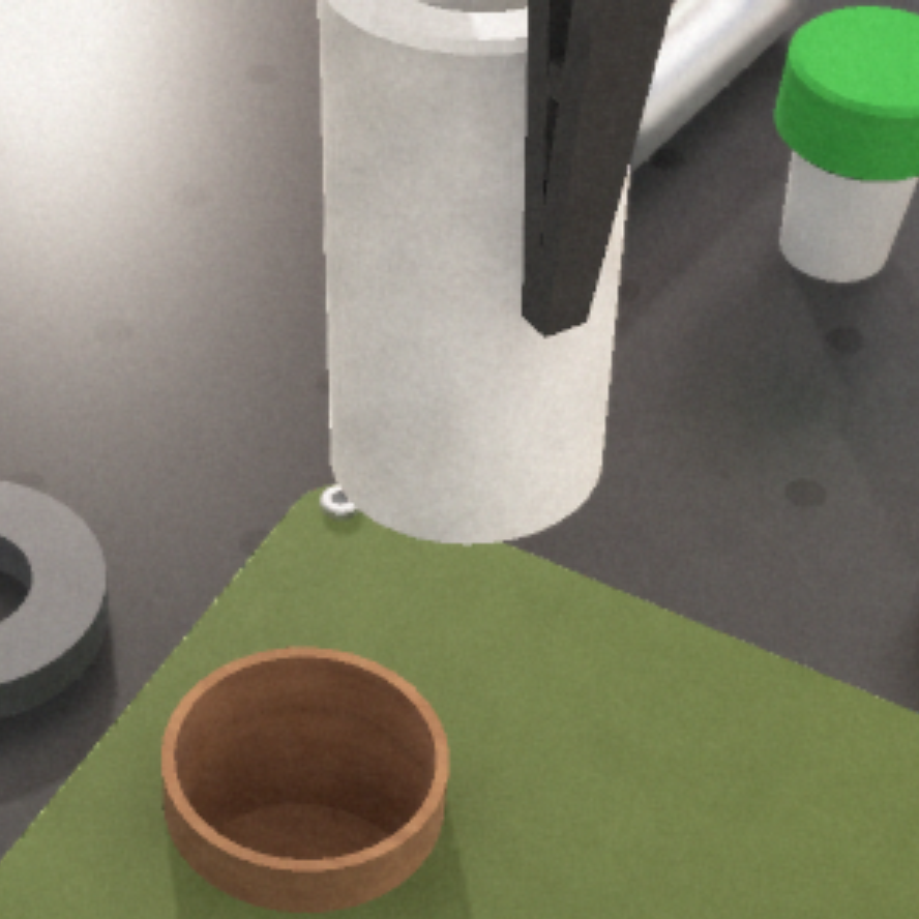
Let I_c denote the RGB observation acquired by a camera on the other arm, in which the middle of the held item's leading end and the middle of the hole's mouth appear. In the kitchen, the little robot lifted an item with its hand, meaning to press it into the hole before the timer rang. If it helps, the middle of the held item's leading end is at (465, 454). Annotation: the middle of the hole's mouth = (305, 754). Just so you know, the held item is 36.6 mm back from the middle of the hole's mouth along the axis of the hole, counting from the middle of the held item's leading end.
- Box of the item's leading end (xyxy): [331, 371, 601, 543]
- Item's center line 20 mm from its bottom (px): (471, 281)
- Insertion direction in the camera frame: [-0.03, 0.60, 0.80]
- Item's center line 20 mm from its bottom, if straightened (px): (483, 290)
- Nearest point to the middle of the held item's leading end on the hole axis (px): (313, 513)
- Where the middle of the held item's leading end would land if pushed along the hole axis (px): (439, 696)

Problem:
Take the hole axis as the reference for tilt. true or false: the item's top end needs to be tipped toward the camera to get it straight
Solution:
true

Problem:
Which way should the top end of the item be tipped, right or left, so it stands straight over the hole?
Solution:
It should be tipped right.

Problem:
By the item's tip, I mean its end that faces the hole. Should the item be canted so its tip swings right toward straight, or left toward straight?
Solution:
Left

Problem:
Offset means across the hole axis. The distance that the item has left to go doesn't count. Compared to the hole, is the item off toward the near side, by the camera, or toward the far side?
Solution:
Toward the far side, 9.7 mm.

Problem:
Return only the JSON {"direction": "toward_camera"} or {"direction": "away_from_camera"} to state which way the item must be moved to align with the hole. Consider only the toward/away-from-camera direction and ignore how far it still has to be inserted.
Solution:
{"direction": "toward_camera"}
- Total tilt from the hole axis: 5°
